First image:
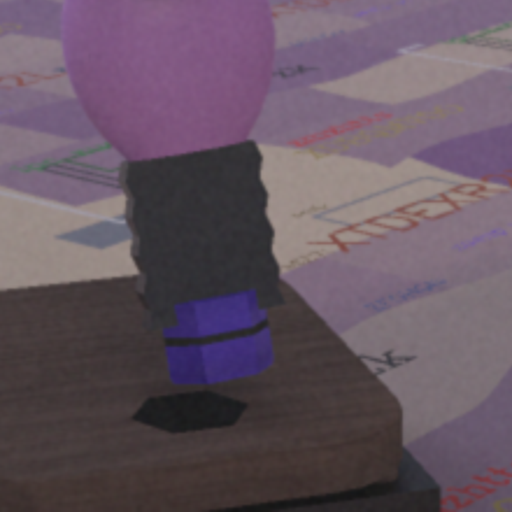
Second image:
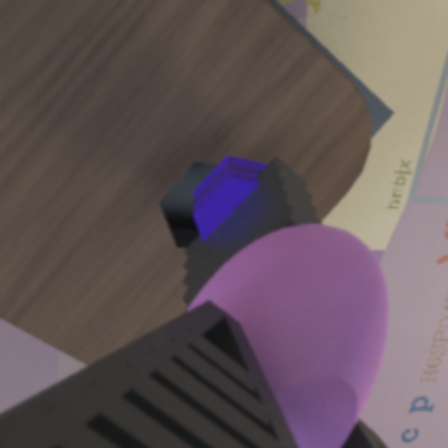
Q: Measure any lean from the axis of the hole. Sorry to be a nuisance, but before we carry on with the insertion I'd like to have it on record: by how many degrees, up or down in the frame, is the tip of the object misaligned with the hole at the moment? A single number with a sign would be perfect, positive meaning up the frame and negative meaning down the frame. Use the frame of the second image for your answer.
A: -6°

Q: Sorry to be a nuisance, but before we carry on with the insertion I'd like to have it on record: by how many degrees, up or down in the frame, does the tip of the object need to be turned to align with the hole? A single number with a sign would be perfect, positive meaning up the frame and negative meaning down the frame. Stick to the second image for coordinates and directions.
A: +6°

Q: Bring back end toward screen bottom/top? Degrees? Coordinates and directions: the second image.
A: Toward screen bottom, 6°

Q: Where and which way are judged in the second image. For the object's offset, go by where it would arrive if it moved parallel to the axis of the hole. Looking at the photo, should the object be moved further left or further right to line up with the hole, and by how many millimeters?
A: Further left, 3.7 mm

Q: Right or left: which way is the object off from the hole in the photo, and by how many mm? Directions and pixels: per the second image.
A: Right, 3.7 mm

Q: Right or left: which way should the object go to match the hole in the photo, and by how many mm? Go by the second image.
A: Left, 3.7 mm

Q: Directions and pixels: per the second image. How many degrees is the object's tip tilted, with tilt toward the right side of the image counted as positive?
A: 13°

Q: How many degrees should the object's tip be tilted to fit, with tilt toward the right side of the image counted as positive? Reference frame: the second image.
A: -13°

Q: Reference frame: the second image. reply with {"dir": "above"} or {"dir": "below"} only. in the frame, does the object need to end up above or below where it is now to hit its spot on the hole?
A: {"dir": "below"}

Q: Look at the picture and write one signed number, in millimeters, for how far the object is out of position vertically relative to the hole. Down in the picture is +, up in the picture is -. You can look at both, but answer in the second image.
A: -3.3 mm

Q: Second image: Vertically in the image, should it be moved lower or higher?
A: Lower
